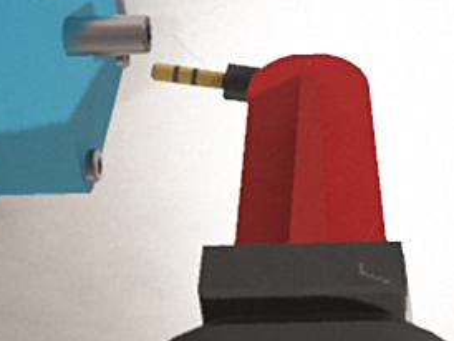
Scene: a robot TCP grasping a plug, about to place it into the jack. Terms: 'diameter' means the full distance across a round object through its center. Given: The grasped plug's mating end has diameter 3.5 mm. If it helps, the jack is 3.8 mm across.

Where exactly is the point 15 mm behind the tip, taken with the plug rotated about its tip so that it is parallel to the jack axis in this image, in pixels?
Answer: [232, 69]

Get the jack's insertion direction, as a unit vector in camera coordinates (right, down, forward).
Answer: [-1.00, 0.03, 0.00]

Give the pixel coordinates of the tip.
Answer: [152, 71]

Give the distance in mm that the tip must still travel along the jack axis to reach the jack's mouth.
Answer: 0.3 mm

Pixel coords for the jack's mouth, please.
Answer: [148, 34]

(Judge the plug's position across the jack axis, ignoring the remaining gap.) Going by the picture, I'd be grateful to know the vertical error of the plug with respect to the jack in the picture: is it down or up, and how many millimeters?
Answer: Down, 6.9 mm

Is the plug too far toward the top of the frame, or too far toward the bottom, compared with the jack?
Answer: Too far toward the bottom

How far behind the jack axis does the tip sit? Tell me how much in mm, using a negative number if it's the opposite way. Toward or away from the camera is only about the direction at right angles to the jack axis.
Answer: 1.5

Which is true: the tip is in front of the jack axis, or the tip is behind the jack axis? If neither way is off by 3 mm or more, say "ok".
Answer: ok

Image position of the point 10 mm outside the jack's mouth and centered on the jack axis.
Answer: [201, 33]

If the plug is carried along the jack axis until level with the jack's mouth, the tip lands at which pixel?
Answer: [150, 71]

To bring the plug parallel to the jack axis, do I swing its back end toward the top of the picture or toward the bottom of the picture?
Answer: up

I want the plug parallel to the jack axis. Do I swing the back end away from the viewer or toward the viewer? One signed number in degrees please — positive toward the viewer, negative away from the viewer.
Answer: -2

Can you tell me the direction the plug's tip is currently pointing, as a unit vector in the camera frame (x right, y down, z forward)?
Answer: [-0.99, -0.14, 0.03]
